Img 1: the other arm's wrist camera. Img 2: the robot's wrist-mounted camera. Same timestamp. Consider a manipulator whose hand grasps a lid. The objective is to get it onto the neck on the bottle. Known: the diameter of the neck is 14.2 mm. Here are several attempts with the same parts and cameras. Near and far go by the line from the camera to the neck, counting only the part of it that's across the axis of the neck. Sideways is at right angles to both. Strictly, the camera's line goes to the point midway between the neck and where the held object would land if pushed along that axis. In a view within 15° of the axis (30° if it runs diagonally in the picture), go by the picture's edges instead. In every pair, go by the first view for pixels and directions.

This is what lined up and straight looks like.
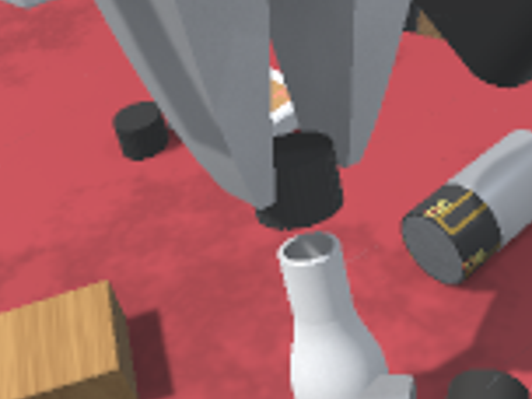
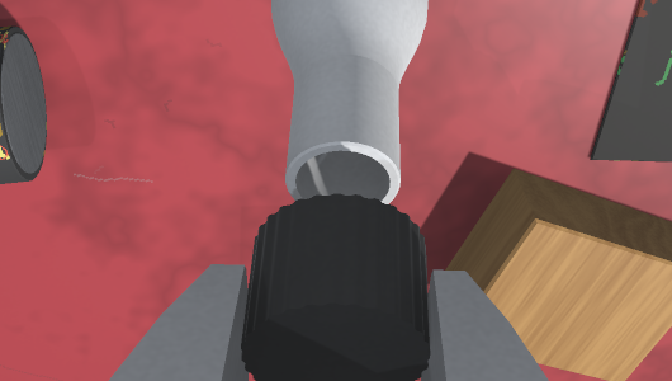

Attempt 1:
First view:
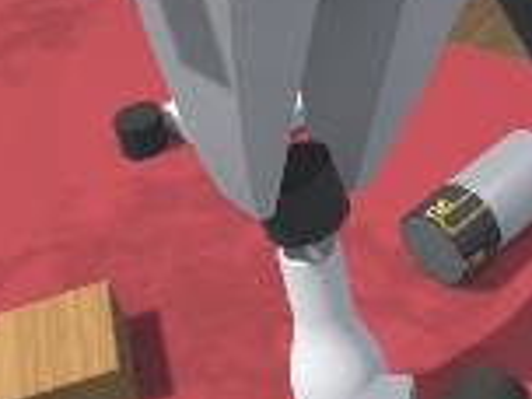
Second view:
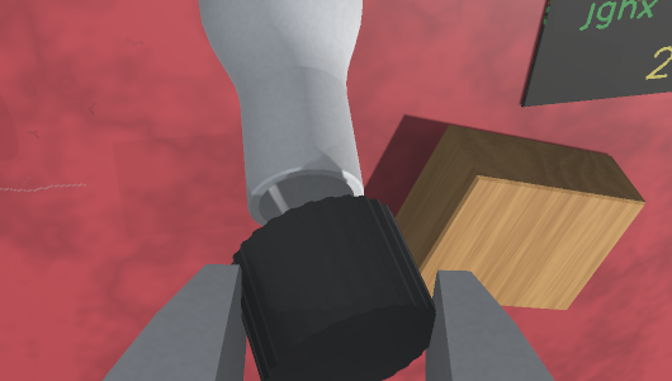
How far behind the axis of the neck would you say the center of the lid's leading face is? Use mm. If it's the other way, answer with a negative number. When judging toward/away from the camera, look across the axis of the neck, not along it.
-2.2

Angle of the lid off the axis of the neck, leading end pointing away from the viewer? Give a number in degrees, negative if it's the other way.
+6

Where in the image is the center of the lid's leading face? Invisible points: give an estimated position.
[308, 218]

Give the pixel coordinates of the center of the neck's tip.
[308, 247]

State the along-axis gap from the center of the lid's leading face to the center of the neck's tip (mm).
8.1 mm

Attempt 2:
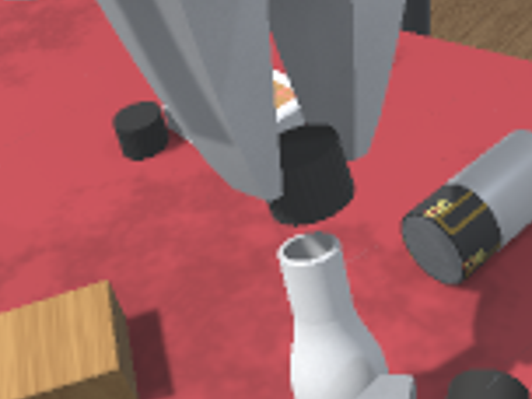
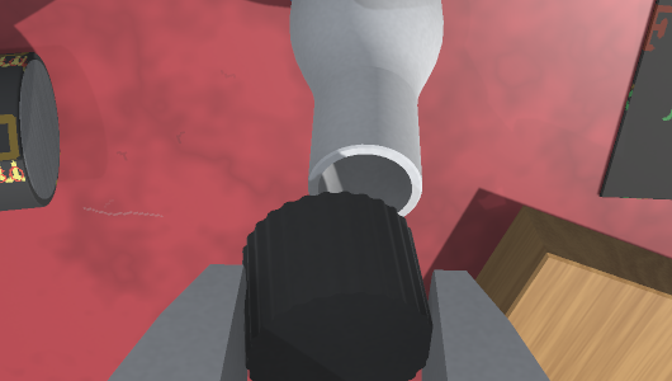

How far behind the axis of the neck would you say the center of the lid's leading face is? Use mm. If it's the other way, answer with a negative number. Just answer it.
+2.7

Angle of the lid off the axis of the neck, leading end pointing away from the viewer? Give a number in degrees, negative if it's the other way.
+3

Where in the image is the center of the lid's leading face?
[313, 200]

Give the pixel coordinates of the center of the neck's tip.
[308, 247]

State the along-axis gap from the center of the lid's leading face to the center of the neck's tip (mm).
9.8 mm

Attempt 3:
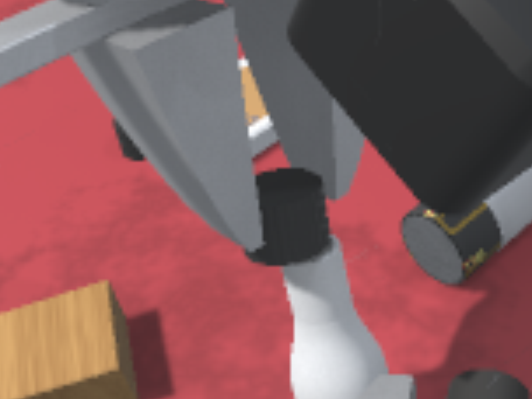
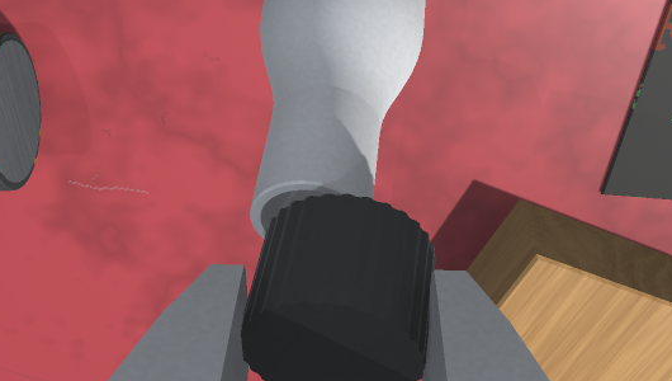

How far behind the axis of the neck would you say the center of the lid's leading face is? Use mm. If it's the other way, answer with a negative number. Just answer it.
-2.5

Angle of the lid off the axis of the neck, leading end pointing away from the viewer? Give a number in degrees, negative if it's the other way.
-1

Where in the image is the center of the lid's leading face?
[287, 243]

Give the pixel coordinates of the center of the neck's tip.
[308, 247]

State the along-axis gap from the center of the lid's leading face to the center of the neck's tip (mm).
3.4 mm

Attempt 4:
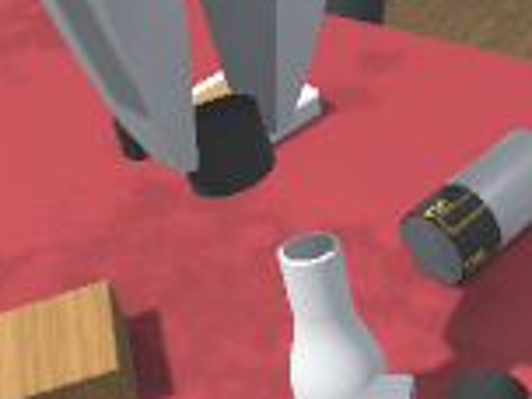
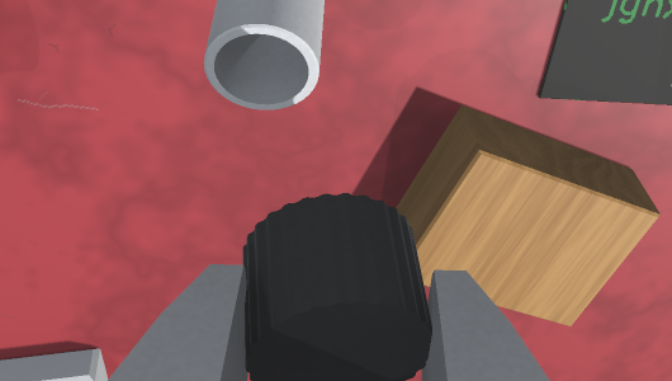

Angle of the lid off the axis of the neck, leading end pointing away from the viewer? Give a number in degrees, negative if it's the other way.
+4

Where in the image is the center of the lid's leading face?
[233, 172]

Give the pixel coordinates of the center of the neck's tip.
[308, 247]

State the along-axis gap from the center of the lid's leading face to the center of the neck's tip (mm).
20.2 mm
